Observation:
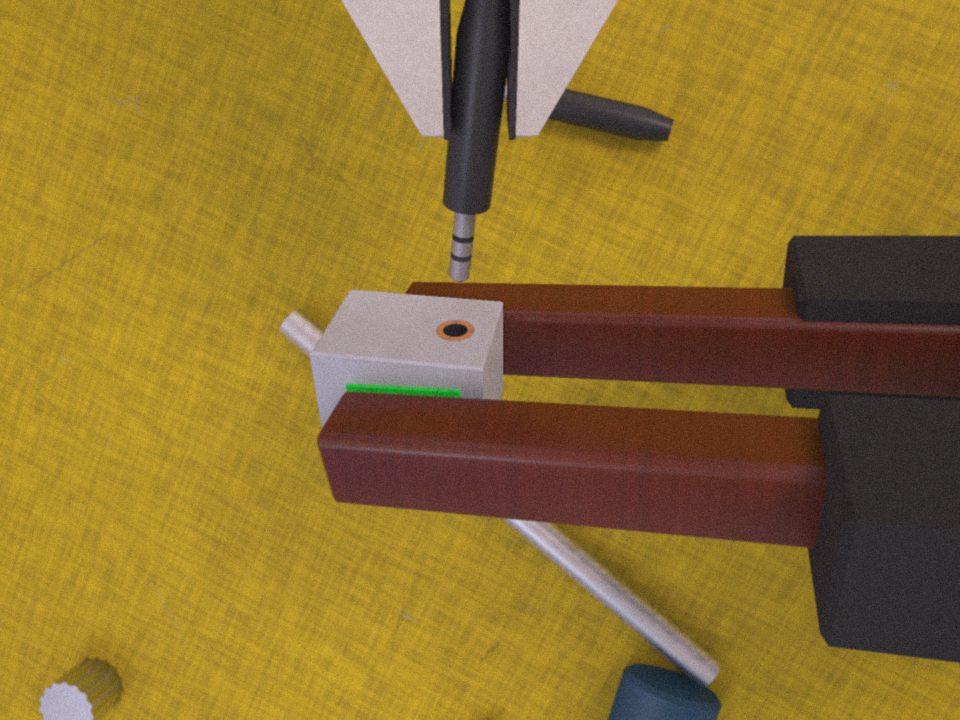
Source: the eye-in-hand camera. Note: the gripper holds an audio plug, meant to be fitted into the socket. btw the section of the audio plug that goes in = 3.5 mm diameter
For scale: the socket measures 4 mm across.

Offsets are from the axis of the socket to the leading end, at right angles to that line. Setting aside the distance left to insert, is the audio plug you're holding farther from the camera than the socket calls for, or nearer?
Farther
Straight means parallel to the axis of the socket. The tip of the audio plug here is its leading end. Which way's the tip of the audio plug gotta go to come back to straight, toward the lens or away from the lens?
Toward
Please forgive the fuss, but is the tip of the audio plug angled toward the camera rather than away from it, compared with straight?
No
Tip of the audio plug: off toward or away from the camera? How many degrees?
Away, 4°
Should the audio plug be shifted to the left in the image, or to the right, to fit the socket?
It should be shifted to the left.
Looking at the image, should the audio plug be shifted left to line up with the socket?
Yes
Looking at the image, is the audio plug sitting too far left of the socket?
No
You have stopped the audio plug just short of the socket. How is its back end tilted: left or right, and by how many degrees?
Right, 7°
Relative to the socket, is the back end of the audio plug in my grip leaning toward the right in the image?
Yes
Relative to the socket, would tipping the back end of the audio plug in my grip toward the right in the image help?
No
